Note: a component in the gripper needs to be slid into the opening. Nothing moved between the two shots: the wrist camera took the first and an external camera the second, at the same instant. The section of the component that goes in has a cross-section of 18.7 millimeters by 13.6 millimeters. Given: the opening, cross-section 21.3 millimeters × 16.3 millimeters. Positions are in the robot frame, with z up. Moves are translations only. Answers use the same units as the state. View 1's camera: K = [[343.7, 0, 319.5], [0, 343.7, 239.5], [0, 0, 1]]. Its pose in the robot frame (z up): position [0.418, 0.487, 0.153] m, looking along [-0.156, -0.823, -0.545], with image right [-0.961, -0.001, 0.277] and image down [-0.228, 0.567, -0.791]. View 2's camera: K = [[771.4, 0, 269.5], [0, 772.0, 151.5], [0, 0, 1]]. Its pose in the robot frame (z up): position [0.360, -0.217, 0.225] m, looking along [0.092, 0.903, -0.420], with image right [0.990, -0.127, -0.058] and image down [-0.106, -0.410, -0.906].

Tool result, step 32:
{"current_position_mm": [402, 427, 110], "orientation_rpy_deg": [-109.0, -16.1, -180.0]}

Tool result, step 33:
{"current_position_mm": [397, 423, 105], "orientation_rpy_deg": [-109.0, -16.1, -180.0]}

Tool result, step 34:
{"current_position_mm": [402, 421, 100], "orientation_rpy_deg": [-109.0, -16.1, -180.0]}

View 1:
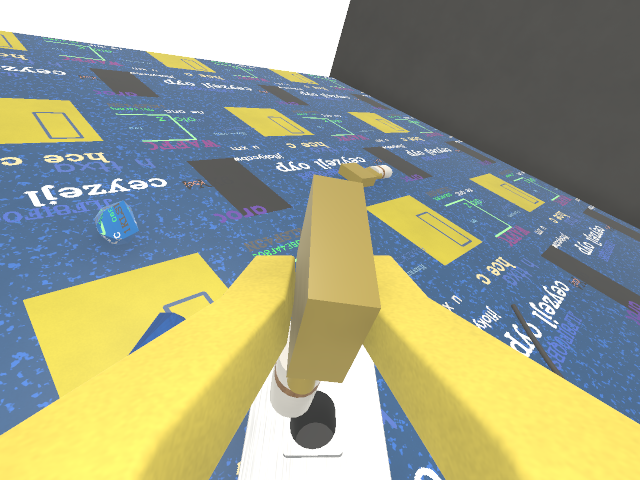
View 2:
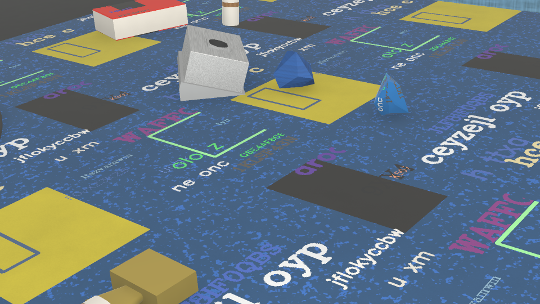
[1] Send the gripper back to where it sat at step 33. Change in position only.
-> [-5, 2, 5]
